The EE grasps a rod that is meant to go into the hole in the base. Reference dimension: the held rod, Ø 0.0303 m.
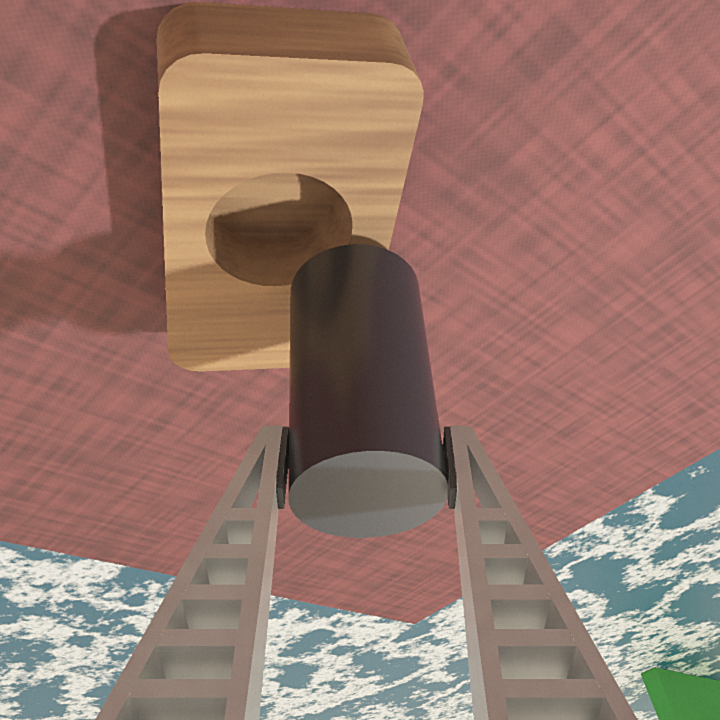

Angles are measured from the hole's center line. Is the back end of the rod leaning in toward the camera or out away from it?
toward
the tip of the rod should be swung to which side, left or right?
left
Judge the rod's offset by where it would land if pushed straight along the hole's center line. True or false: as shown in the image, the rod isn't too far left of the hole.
True
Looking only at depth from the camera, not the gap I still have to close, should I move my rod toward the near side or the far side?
Toward the near side.
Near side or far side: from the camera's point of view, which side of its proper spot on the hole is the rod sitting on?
Far side
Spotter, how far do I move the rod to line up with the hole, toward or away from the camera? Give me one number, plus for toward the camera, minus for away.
+19 mm
